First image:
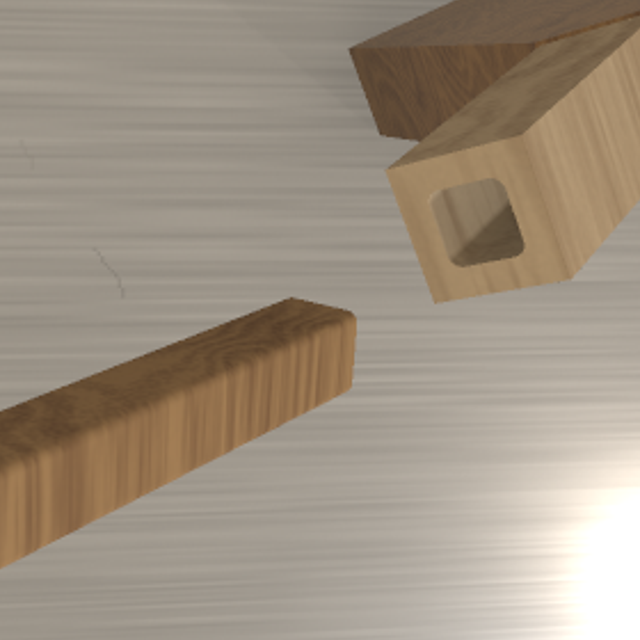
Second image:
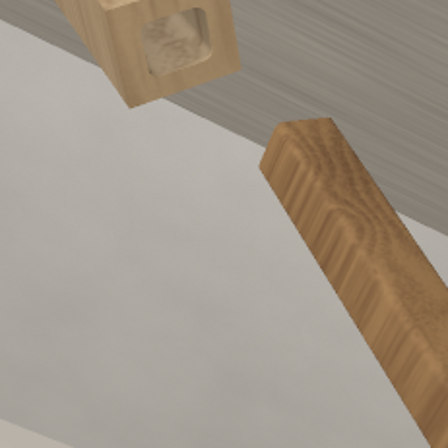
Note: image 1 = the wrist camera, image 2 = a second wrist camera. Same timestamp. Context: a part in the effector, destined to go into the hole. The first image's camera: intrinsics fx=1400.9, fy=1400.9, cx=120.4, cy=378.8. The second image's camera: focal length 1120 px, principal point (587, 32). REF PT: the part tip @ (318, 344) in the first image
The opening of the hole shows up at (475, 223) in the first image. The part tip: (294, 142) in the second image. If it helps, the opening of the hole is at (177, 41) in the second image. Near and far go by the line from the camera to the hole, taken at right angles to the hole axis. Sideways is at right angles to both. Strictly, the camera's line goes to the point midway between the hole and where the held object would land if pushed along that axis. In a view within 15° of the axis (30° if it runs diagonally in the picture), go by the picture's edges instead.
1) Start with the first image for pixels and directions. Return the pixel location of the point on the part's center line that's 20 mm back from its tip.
(194, 399)
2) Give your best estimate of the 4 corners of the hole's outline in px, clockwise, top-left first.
(424, 193), (500, 175), (528, 254), (452, 269)
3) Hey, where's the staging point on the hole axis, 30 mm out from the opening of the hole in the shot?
(347, 346)
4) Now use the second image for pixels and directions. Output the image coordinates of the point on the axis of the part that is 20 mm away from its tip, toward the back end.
(371, 260)
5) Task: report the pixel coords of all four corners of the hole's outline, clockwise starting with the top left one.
(138, 25), (204, 4), (214, 57), (150, 79)
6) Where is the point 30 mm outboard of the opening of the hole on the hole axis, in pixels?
(269, 155)
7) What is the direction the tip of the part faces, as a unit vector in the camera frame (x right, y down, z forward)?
[-0.58, -0.63, 0.52]
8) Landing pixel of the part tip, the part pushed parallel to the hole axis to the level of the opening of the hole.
(204, 35)
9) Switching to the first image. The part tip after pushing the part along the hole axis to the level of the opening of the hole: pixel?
(444, 227)
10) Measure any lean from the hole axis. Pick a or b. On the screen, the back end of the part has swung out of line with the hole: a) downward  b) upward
b
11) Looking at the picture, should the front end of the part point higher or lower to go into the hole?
higher
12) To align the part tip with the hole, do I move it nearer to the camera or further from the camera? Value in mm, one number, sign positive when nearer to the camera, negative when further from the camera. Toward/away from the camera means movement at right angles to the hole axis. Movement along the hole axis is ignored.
3.2
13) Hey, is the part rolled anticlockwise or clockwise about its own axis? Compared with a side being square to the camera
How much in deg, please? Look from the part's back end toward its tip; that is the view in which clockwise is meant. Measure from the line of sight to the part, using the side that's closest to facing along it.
33 degrees clockwise
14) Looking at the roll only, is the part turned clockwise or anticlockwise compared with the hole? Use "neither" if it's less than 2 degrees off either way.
Clockwise
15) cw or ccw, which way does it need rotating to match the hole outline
ccw
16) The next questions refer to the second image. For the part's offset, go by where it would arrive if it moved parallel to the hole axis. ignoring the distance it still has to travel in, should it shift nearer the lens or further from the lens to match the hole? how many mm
nearer the lens, 1.7 mm
